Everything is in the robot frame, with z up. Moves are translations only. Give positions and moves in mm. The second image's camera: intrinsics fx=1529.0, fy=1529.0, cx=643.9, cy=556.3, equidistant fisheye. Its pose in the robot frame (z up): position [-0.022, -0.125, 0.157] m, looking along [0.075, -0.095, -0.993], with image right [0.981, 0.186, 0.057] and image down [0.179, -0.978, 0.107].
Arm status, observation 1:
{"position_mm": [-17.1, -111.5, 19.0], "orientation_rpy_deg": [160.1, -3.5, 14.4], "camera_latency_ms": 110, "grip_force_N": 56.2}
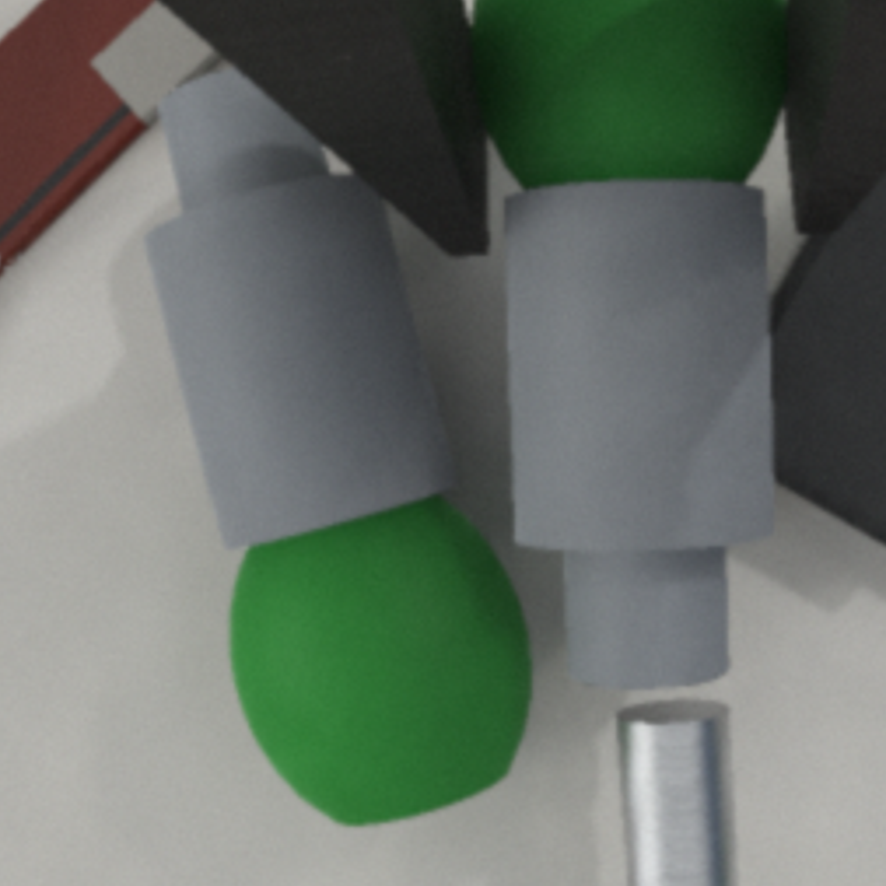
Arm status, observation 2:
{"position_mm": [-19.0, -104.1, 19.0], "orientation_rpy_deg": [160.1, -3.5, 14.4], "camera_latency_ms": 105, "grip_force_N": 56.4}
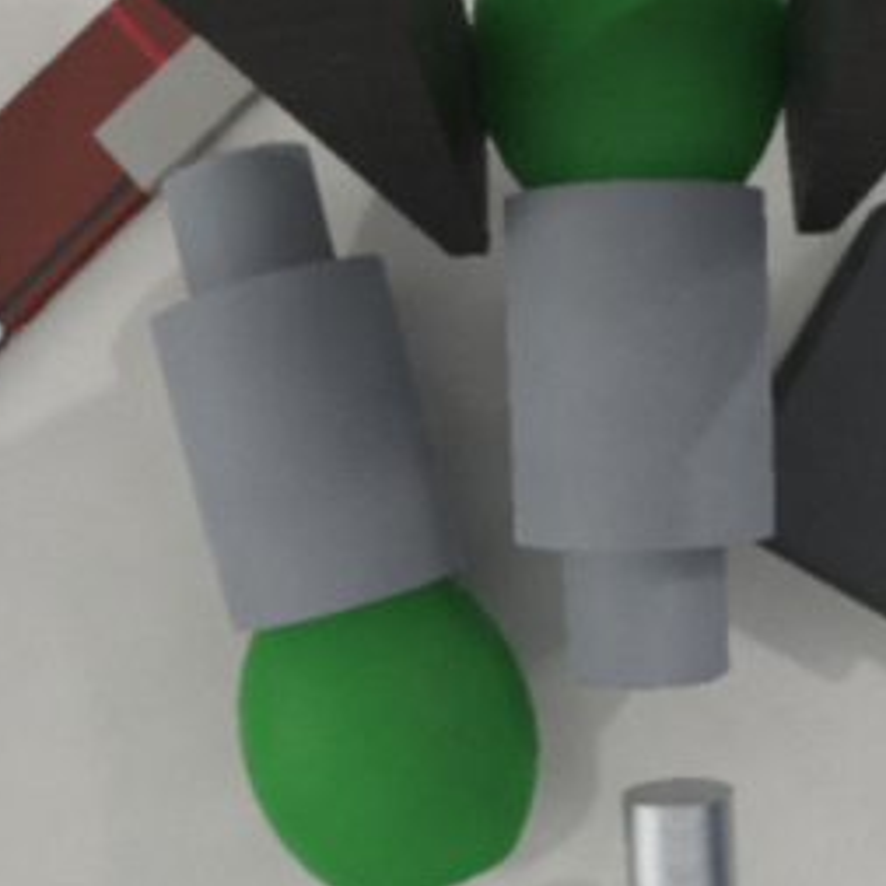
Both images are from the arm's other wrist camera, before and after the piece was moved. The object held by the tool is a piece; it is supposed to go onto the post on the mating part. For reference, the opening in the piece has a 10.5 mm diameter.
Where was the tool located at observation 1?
[-17.1, -111.5, 19.0]
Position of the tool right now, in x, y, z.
[-19.0, -104.1, 19.0]
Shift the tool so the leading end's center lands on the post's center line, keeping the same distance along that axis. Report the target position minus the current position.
[1.8, 0.5, 0.2]
